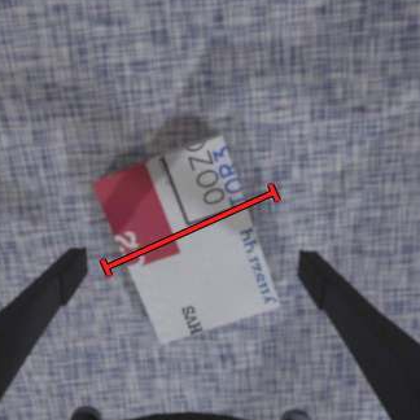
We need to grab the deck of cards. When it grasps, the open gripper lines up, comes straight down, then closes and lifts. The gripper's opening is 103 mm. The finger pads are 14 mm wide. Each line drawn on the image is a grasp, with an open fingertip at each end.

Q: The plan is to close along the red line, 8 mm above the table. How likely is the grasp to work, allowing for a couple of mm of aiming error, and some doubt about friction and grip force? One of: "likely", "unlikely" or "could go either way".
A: likely
